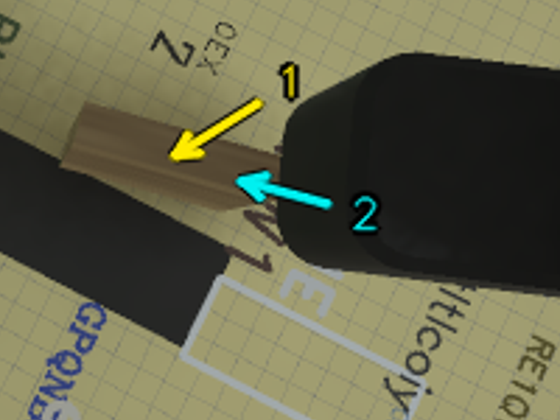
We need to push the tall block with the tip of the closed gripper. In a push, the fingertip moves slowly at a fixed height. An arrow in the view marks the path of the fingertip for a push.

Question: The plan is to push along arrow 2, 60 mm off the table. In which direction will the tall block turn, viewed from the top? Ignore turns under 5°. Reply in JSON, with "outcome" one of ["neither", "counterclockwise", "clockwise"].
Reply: {"outcome": "neither"}
